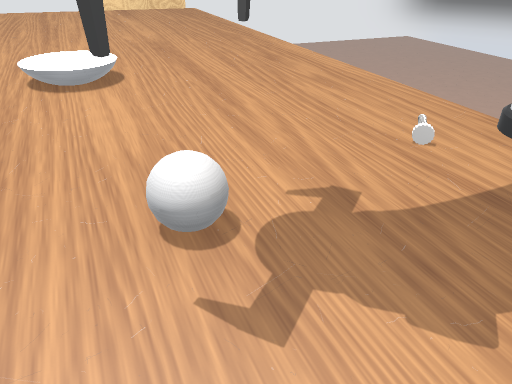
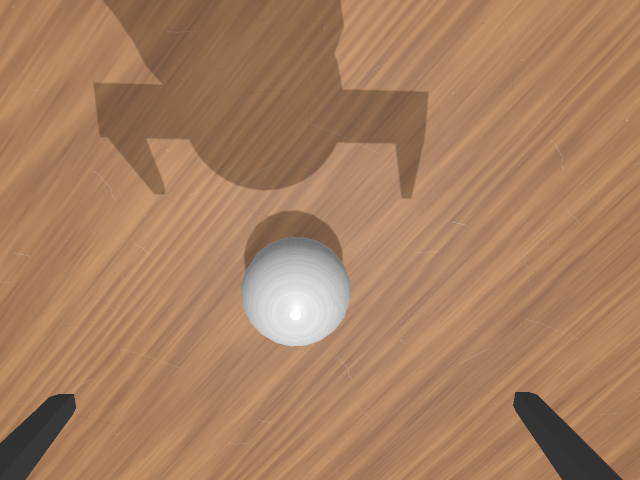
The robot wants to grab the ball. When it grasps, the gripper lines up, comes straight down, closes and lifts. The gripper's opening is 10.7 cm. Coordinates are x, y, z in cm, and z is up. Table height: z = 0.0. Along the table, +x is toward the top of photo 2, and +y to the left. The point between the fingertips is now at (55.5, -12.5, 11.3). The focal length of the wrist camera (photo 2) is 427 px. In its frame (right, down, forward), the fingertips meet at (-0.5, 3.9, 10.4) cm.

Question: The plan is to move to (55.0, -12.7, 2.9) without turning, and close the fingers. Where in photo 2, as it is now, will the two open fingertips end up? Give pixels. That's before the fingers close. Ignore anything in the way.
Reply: (181, 284) and (427, 286)

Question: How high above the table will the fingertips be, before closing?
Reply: 2.9 cm

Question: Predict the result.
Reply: It's held firmly, and lifts cleanly.

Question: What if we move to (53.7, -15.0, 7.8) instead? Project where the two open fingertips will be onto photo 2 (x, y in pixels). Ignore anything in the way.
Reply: (214, 376) and (530, 375)

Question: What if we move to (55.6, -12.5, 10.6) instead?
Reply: (88, 379) and (501, 378)
